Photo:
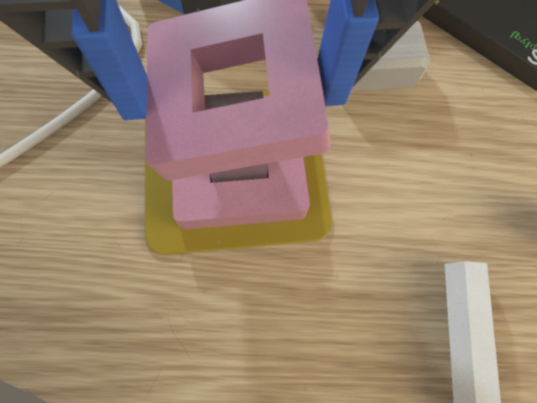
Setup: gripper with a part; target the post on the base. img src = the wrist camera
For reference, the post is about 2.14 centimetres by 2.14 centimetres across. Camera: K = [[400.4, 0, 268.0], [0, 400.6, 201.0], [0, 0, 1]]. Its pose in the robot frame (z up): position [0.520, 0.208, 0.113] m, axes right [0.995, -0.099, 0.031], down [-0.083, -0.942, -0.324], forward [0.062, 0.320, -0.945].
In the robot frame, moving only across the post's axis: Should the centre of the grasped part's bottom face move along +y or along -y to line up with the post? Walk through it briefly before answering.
Move right ≈ -2.1 mm, along [1.00, 0.00, 0.00]
Move to the far side ≈ -4.2 mm, along [0.00, 1.00, 0.00]
y: -2.1 × 0.0 + -4.2 × 1.0 = -4.2 mm
=> -y
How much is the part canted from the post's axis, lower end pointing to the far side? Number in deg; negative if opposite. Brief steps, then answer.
Lower end at (238, 95)
10 mm back along its center line: (229, 75)
If it were straight, that would be at (237, 75)
The difference has a component of 1.1 px to the far side
At about 2.83 px/mm, that's 1.1 / 2.83 = 0.4 mm
Its top leans asin(0.4 / 10) = 2° that way, so its lower end points to the near side
=> -2
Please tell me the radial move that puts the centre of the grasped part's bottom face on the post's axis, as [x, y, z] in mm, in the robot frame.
[-2.2, -4.2, 0.0]
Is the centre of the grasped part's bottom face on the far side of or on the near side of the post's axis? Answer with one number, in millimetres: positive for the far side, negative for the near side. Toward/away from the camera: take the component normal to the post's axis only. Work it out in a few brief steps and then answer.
Lower end at (238, 95), post at (234, 120)
Gap along the axis ≈ 8.4 mm
Pushed straight on, it lands at (239, 109)
Its miss has a component of 10.7 px to the far side
Scale that way ≈ 2.57 px/mm
Offset = 10.7 / 2.57 = 4.2 mm
=> 4.2
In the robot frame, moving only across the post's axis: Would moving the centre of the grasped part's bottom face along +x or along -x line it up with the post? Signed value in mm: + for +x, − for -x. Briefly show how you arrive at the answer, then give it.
Move right ≈ -2.1 mm, along [1.00, 0.00, 0.00]
Move to the far side ≈ -4.2 mm, along [0.00, 1.00, 0.00]
x: -2.1 × 1.0 + -4.2 × 0.0 = -2.1 mm
=> -2.1
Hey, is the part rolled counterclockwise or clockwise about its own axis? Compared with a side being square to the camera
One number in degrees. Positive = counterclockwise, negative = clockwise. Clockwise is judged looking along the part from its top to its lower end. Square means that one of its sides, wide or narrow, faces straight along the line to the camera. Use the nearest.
-17
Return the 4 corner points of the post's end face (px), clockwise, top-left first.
(201, 95), (262, 91), (268, 146), (204, 151)
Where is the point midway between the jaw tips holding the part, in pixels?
(234, 91)
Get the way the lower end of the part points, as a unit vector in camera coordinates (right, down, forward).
[0.20, 0.33, 0.92]
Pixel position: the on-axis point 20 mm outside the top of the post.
(230, 84)
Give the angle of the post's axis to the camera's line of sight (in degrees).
30
